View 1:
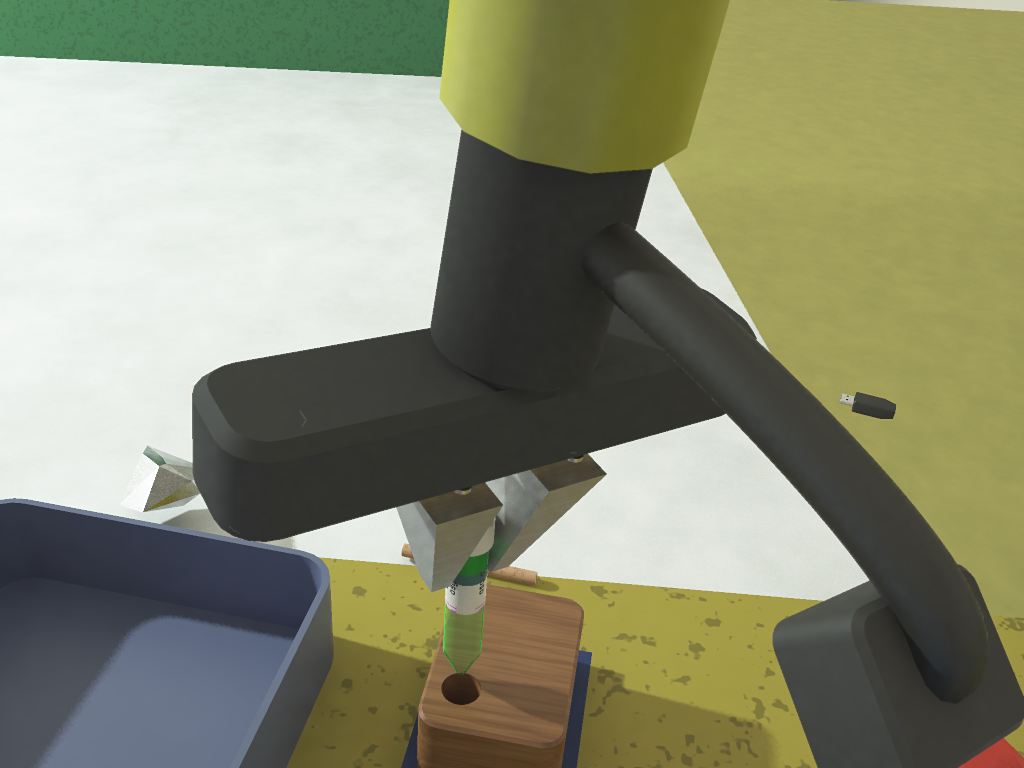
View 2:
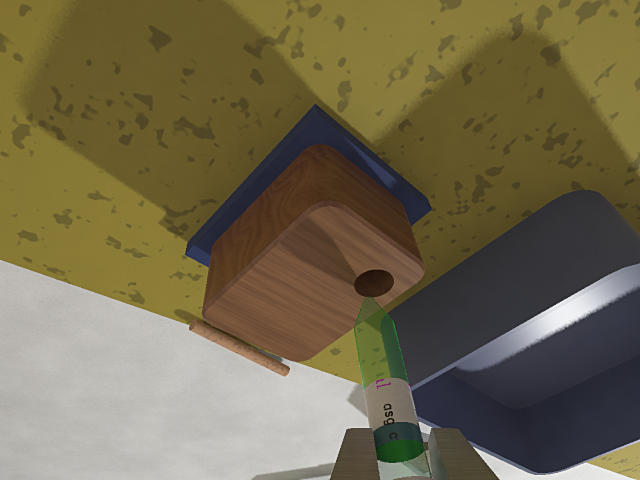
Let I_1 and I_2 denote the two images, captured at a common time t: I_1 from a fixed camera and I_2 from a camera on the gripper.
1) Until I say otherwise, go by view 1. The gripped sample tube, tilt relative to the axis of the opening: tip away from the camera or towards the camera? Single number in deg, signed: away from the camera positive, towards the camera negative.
0.0
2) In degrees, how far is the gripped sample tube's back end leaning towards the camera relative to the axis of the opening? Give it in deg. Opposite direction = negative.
0.0
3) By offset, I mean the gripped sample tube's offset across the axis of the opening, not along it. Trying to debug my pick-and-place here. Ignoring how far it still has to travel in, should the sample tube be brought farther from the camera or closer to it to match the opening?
Closer
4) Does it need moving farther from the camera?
No.
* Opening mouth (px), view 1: [461, 688]
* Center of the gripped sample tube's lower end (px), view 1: [461, 671]
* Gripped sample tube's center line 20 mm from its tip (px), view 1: [463, 626]
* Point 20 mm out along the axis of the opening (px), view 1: [463, 644]
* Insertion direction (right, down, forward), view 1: [-0.07, 0.83, 0.55]
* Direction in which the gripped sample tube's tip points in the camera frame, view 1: [-0.07, 0.83, 0.55]
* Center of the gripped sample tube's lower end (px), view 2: [368, 299]
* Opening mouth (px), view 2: [373, 283]
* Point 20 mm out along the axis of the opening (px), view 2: [385, 336]
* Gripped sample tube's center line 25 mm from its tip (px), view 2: [382, 369]
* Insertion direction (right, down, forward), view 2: [-0.07, -0.66, 0.75]
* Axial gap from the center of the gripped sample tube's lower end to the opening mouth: 3.0 mm
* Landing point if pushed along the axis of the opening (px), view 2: [366, 292]
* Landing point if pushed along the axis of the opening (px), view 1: [460, 677]
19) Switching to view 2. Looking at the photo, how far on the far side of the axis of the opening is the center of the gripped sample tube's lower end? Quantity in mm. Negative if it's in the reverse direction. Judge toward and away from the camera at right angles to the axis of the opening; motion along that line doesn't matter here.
+3.2
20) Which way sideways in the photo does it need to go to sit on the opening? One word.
right
